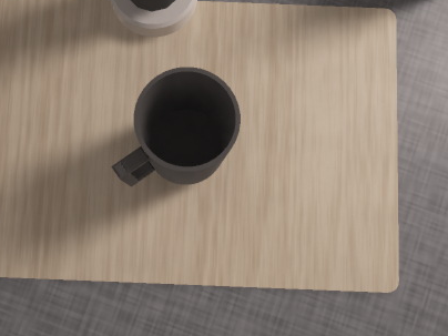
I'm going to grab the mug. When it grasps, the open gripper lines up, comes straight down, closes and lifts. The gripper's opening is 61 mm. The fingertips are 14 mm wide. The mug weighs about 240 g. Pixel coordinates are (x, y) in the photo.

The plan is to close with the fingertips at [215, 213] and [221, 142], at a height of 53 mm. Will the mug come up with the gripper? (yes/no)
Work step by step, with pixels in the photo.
Way in: a finger hits the mug at [239, 122].
Answer: no
